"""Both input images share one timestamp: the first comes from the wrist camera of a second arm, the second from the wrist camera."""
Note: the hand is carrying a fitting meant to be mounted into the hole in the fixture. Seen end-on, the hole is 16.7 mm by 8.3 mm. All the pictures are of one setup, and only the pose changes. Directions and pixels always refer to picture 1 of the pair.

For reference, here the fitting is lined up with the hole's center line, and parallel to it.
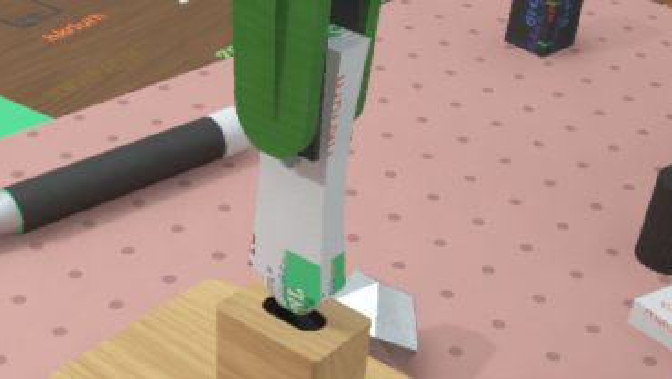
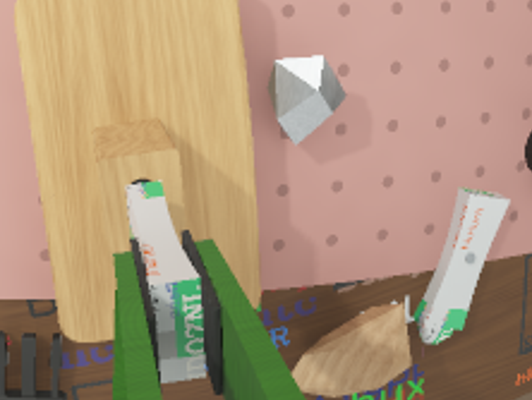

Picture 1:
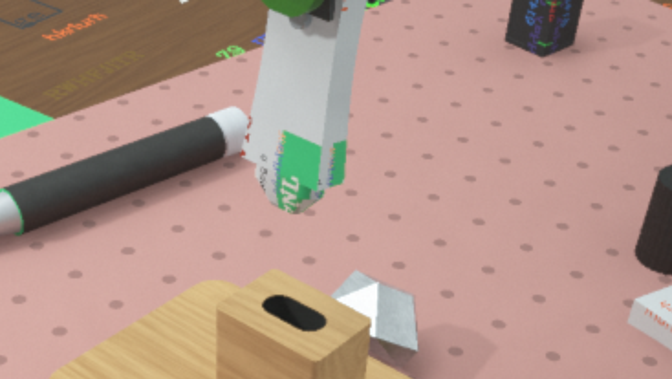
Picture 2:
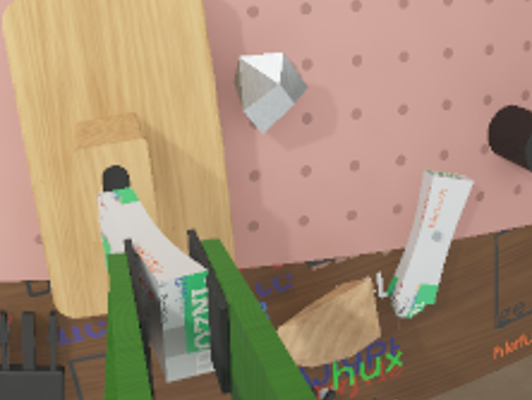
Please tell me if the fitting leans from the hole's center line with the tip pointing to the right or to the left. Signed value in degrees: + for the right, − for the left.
-5.4
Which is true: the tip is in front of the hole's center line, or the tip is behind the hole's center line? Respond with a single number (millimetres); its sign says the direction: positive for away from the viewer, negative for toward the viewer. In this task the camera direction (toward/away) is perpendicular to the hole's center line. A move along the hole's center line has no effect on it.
-1
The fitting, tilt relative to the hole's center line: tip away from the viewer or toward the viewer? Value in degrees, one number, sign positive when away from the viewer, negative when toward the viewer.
-8.8
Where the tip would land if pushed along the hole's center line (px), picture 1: (280, 313)
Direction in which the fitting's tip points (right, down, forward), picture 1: [-0.15, 0.81, 0.57]
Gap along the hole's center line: 28 mm

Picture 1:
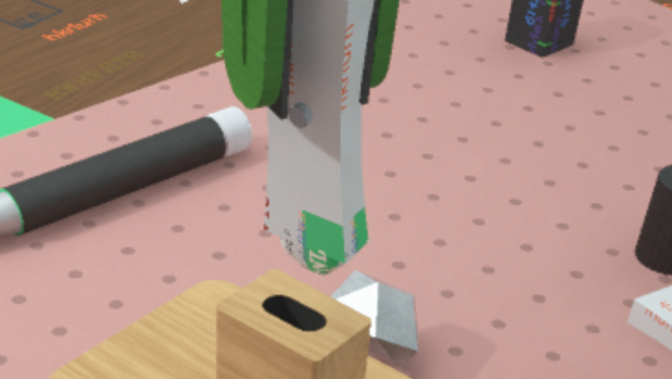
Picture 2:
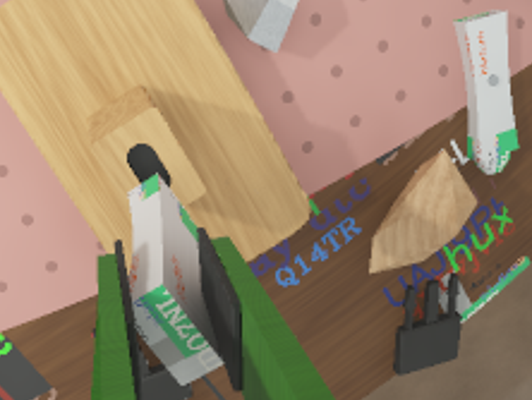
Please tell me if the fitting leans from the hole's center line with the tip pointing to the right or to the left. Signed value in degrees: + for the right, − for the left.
4.1
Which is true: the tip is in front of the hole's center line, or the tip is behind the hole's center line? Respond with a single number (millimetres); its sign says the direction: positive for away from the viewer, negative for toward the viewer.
-3
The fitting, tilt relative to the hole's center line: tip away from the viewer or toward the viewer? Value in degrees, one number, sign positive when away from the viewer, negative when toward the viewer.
5.0
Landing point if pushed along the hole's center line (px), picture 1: (311, 322)
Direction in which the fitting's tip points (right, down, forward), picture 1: [0.02, 0.66, 0.76]
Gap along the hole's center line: 15 mm

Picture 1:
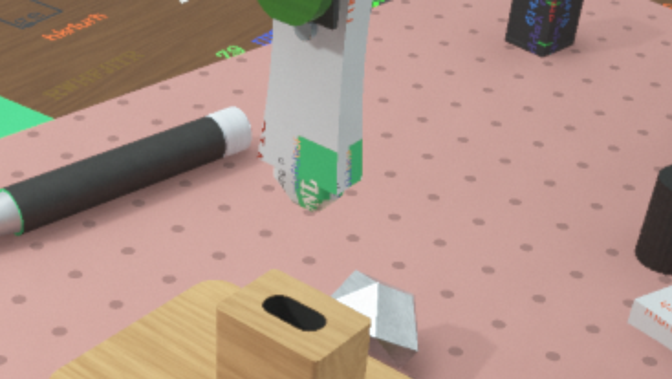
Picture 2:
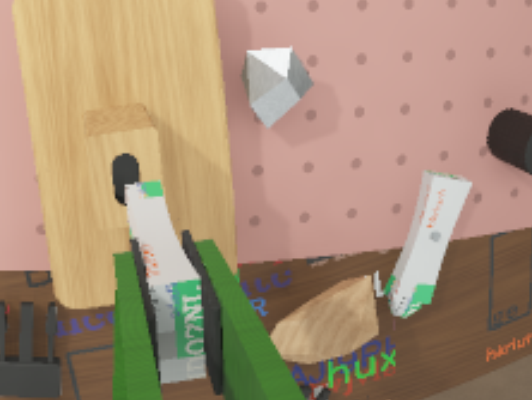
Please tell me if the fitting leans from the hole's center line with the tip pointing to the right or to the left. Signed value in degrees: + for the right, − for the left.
-0.4
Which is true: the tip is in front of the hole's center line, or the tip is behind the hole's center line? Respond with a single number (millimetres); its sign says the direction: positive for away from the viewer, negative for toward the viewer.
2
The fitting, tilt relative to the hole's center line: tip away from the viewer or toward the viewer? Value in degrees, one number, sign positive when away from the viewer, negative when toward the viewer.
0.0
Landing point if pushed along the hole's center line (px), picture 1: (300, 308)
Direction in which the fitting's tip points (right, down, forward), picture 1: [-0.06, 0.72, 0.70]
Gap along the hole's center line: 27 mm

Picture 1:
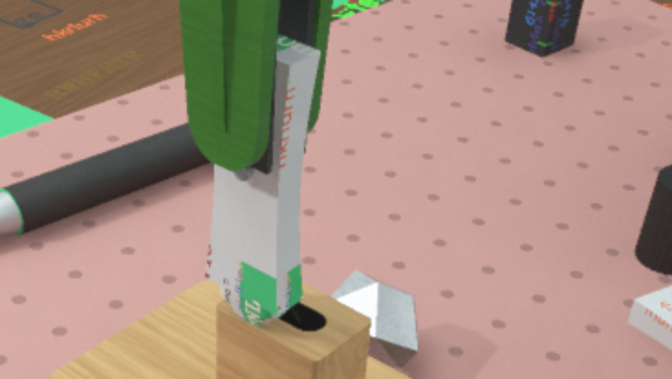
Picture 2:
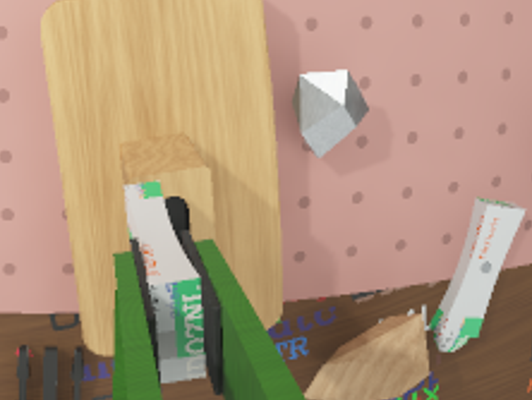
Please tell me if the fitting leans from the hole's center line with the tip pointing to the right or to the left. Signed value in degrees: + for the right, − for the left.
-0.2
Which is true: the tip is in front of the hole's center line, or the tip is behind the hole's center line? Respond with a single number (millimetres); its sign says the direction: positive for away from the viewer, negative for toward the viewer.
-3
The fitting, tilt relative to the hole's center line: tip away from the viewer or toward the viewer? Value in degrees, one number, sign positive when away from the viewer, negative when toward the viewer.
-0.2
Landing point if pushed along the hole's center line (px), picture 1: (252, 318)
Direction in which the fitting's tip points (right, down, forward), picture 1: [-0.06, 0.72, 0.69]
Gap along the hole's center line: 0 mm
